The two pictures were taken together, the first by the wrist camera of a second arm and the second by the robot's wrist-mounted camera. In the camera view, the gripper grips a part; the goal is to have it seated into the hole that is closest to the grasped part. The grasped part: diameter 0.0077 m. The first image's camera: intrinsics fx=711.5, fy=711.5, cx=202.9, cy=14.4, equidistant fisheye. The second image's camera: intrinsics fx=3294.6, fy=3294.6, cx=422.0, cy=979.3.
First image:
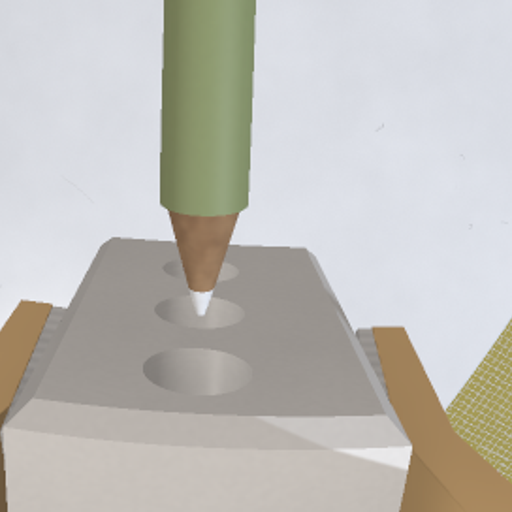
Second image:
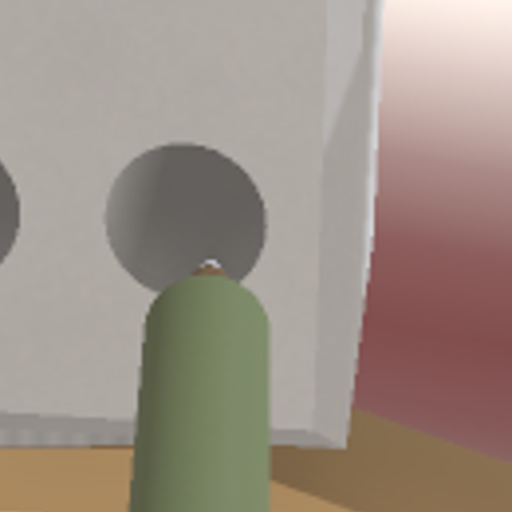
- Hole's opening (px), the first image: (197, 370)
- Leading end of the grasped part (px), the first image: (200, 313)
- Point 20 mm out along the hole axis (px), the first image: (210, 169)
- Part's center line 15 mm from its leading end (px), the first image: (205, 154)
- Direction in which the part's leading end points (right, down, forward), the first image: [-0.03, 1.00, 0.03]
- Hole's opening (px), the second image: (185, 222)
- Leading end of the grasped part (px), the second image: (210, 265)
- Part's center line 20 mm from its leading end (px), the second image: (204, 399)
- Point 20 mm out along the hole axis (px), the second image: (154, 340)
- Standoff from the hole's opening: 6.9 mm
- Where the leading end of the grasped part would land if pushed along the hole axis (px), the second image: (219, 226)
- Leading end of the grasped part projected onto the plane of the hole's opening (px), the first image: (196, 380)
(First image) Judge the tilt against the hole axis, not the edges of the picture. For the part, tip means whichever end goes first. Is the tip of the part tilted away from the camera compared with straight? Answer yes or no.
yes
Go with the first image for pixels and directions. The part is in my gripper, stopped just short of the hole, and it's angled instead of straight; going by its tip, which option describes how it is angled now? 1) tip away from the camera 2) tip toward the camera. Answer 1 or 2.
1
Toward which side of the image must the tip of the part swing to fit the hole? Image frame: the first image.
Left
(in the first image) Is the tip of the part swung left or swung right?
It's swung right.
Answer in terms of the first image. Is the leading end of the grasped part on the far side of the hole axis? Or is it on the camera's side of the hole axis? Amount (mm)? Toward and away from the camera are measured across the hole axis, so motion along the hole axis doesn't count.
2.2 mm to the camera's side
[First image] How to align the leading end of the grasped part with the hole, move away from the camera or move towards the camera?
Away
